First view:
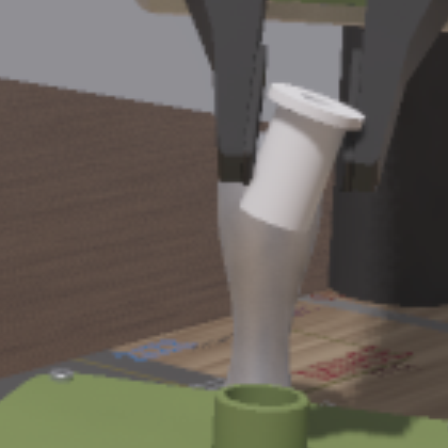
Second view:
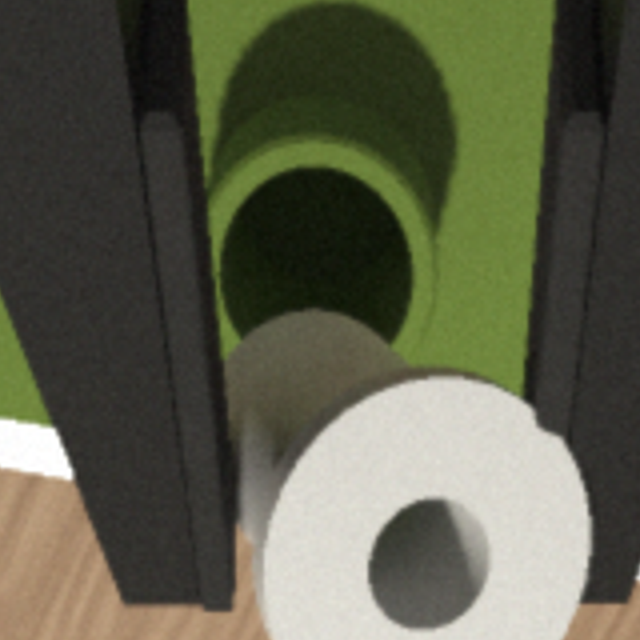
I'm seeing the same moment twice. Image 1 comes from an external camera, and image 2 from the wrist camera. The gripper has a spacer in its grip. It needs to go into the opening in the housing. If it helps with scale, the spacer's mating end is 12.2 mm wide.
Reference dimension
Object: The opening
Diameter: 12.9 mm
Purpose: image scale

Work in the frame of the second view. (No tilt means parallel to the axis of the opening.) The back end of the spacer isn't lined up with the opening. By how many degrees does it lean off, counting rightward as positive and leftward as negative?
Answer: +17°
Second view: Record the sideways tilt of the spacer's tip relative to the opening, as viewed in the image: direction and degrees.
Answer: Left, 17°
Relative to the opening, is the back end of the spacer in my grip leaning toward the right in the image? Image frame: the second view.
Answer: Yes
